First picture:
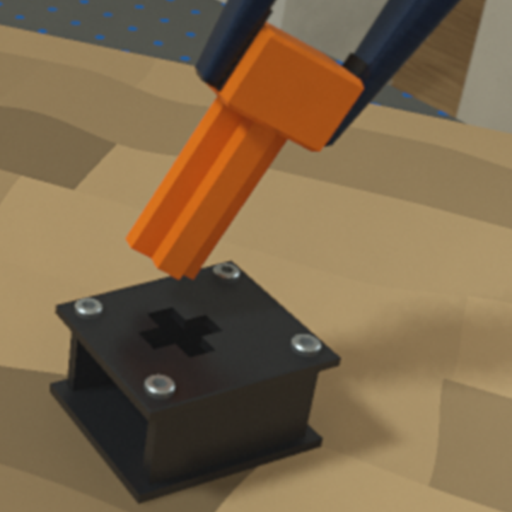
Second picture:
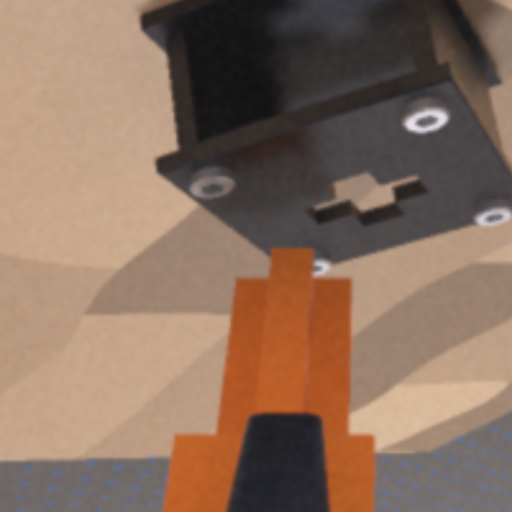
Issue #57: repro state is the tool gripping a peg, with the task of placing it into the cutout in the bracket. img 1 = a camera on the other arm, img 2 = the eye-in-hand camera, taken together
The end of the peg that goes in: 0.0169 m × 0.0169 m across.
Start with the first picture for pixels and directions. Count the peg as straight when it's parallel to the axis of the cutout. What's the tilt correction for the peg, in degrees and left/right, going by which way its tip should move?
25° right

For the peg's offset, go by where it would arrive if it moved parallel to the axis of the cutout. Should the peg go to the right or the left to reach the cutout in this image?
The right

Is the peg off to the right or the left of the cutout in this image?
The left

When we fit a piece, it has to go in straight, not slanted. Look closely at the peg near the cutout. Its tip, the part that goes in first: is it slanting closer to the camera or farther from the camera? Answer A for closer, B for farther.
A

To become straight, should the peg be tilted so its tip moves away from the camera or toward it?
It should be tilted so its tip moves away from the camera.

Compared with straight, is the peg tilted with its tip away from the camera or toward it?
It's tilted with its tip toward the camera.

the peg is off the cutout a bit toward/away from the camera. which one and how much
away, 11.1 mm
